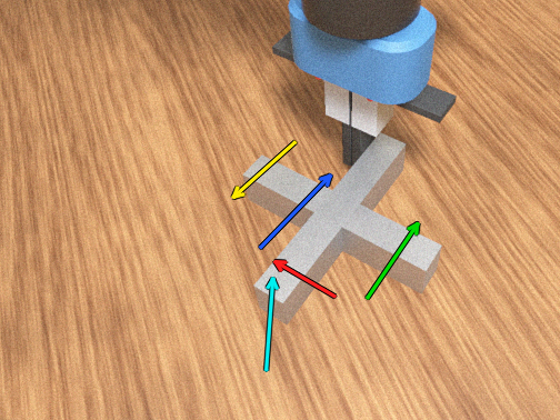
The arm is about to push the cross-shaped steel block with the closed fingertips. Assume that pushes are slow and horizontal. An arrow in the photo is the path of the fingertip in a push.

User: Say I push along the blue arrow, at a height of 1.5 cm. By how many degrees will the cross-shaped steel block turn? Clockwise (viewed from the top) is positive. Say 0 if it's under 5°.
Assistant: 34
